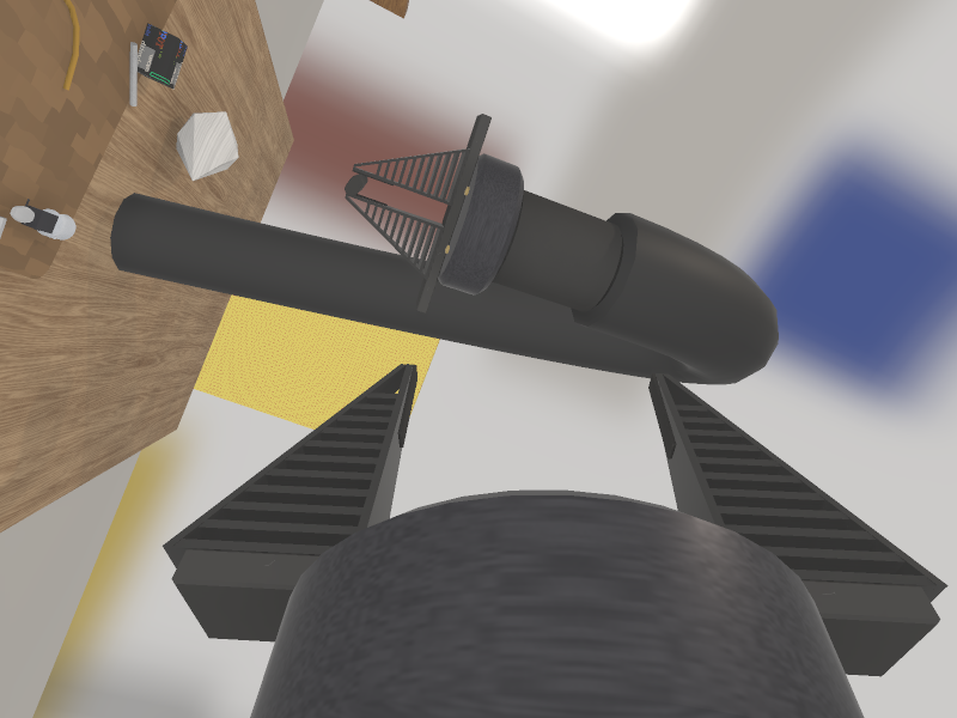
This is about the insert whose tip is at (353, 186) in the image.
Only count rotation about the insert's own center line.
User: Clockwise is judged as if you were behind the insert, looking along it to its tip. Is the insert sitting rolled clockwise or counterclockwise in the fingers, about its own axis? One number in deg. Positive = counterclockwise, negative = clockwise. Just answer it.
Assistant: +19
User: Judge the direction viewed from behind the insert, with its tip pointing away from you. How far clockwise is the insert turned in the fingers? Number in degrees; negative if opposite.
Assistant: -19
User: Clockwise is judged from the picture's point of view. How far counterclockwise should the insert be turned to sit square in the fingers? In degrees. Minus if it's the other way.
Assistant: +19
